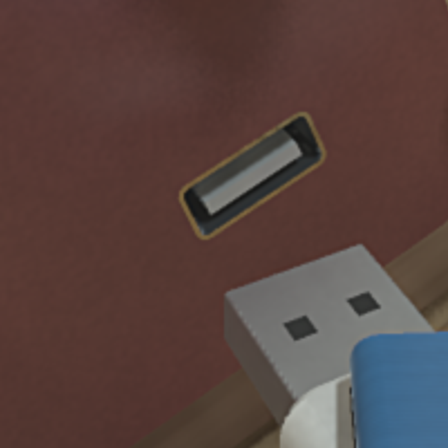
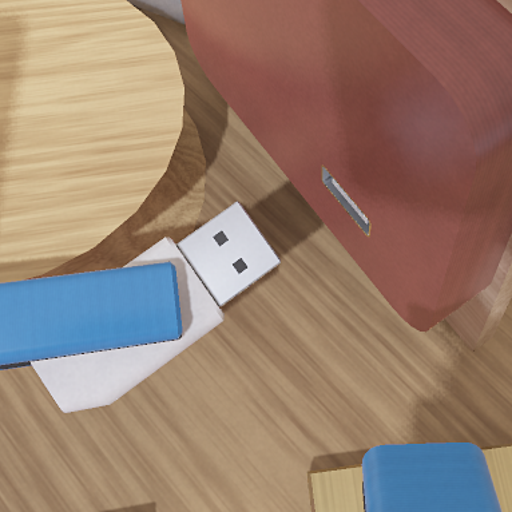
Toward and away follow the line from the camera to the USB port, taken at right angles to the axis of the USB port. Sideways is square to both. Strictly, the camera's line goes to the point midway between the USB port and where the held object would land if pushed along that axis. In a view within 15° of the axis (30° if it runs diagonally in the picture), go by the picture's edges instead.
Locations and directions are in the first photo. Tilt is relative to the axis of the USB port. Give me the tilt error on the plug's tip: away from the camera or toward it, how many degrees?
Toward the camera, 9°
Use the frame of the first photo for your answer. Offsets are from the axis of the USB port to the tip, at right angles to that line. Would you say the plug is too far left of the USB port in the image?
Yes
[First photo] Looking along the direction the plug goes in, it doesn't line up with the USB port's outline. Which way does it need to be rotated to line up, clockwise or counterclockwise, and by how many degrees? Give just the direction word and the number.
counterclockwise 21
